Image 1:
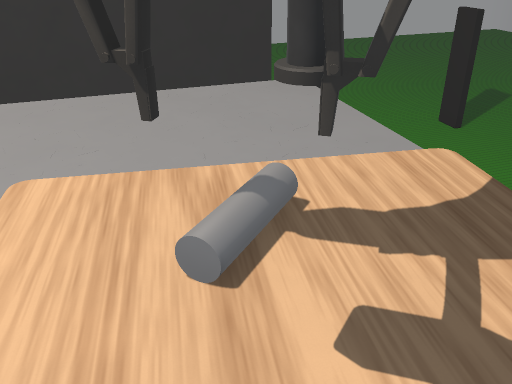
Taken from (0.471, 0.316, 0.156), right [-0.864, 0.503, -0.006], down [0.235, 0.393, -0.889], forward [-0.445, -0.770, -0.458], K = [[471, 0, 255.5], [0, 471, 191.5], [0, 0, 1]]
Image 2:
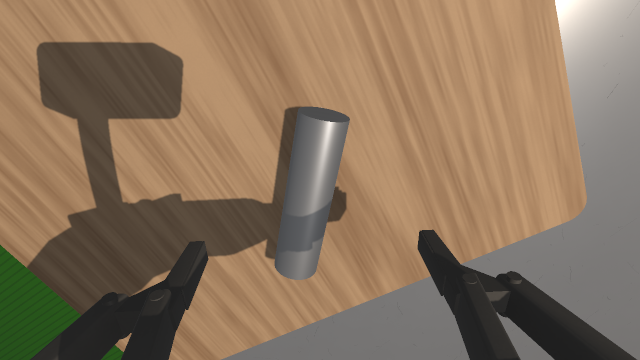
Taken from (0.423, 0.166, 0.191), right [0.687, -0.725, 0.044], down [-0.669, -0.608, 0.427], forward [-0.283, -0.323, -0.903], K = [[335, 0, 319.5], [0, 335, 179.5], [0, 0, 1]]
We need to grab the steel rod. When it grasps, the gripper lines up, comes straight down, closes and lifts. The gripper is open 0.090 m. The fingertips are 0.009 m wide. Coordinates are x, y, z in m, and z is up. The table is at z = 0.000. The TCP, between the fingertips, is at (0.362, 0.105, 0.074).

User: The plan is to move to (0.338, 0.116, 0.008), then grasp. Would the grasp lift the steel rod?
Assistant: Yes.

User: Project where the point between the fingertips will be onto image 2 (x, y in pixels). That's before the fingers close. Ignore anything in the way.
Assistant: (270, 195)

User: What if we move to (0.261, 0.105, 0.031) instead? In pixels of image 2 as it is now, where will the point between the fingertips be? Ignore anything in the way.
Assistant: (201, 303)

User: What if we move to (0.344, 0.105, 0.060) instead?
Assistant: (286, 250)
